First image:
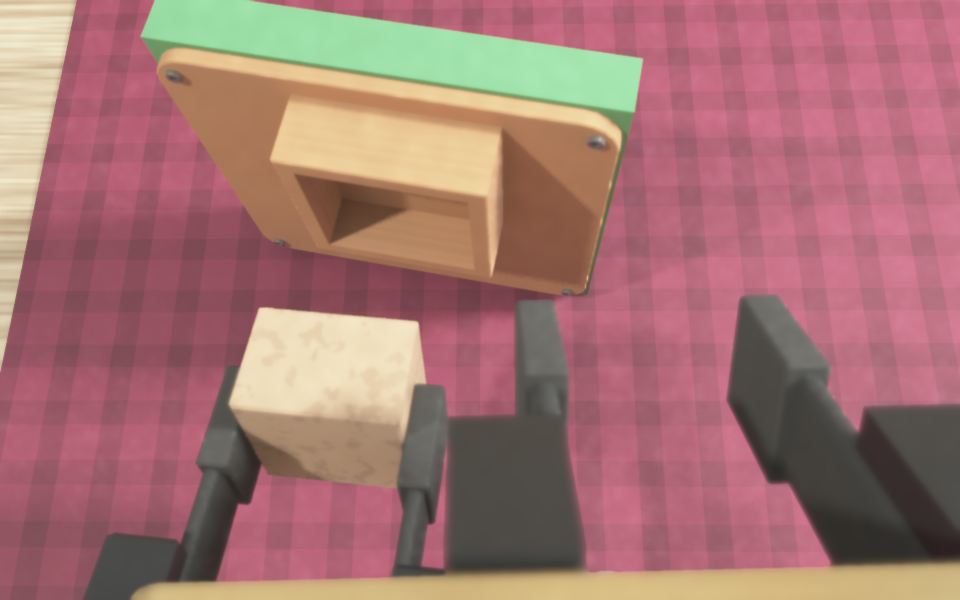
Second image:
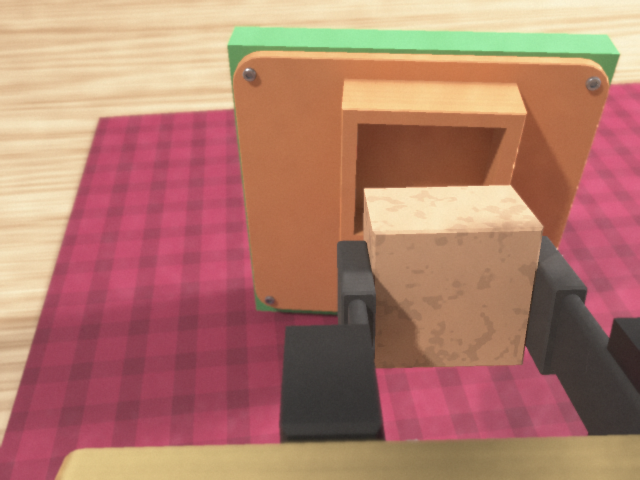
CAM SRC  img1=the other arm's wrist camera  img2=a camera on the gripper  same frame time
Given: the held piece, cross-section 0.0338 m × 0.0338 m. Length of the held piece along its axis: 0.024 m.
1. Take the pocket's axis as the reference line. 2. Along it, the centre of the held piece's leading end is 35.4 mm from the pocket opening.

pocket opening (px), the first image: [391, 225]
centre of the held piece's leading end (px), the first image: [349, 354]
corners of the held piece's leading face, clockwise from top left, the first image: [263, 307], [415, 321], [425, 395], [293, 383]
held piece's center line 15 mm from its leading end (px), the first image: [335, 414]
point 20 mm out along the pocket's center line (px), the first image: [372, 300]
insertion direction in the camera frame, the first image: [0.20, -0.93, 0.33]
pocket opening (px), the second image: [424, 185]
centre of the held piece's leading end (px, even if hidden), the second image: [432, 251]
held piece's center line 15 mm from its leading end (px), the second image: [444, 281]
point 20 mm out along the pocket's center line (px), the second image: [428, 229]
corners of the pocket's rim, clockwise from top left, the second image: [357, 123], [507, 127], [482, 240], [353, 235]
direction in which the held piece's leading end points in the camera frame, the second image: [-0.01, -0.44, 0.90]
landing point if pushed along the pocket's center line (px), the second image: [424, 168]
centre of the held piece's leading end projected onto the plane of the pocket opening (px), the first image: [386, 214]
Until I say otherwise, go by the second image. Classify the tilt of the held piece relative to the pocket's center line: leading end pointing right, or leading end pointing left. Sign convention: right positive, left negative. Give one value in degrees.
-7
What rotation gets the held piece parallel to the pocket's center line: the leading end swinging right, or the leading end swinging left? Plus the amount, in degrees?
right, 7 deg
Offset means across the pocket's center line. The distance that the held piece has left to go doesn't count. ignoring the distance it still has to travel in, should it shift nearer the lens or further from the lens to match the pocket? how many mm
further from the lens, 6.2 mm
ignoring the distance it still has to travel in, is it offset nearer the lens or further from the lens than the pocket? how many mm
nearer the lens, 6.2 mm
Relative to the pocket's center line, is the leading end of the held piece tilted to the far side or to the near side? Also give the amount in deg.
far side, 14 deg
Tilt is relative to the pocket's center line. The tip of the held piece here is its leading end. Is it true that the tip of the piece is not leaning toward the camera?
Yes
